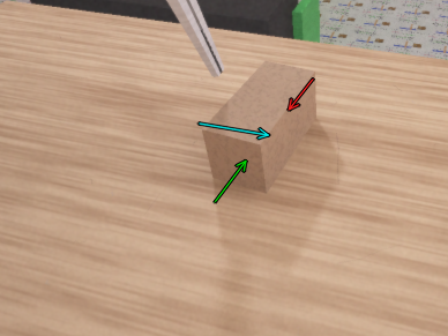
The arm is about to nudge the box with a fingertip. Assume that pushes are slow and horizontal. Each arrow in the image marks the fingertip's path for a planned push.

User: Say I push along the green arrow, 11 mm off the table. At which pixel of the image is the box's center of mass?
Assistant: (265, 122)

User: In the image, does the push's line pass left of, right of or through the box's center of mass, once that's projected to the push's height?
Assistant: Through it

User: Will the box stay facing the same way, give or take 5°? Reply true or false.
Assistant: true
